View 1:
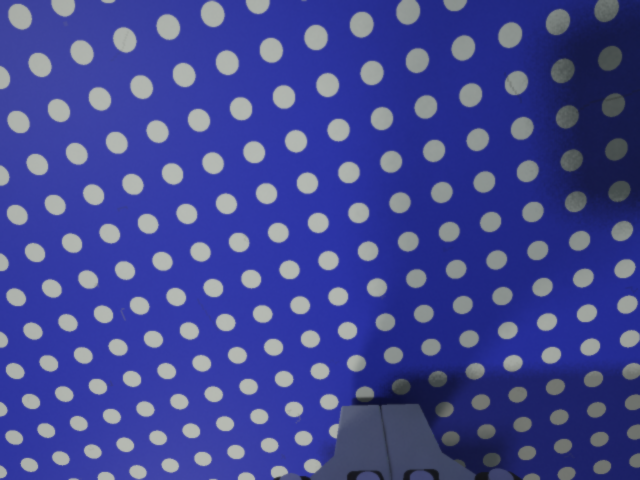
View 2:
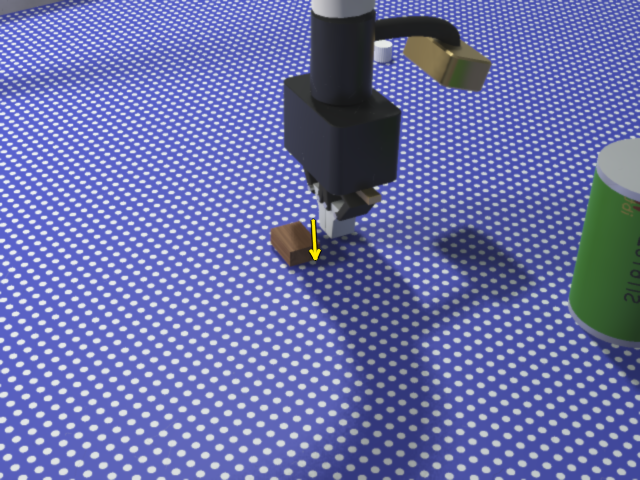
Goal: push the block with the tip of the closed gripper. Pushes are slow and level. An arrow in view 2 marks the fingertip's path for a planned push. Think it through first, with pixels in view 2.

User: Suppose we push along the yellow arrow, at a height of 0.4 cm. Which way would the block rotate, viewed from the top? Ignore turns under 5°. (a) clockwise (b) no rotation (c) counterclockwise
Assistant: Center of mass: (294, 243)
Path: (313, 220) to (315, 258)
Looking along the push, its line passes 1.4 cm left of the center of mass.
Pushing on the left turns it clockwise.
Answer: a
